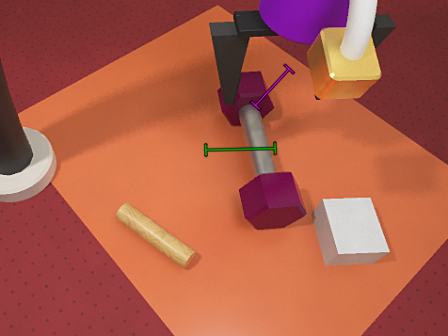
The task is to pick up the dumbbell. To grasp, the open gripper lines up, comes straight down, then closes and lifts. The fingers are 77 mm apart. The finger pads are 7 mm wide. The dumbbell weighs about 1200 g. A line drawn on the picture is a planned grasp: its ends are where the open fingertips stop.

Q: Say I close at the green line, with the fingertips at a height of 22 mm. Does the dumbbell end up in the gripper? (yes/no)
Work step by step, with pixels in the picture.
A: Open fingertips: [205, 150] and [275, 148]
Way in: clear.
The fingers overlap it by 17 mm from their tips.
Width at the pads: 23 mm
Once gripped, the pads press on it head-on.
Weight: about 1200 g
Center of mass: [257, 146], 0 mm horizontally from the middle of where it's gripped
The pads can hold that.
Answer: yes
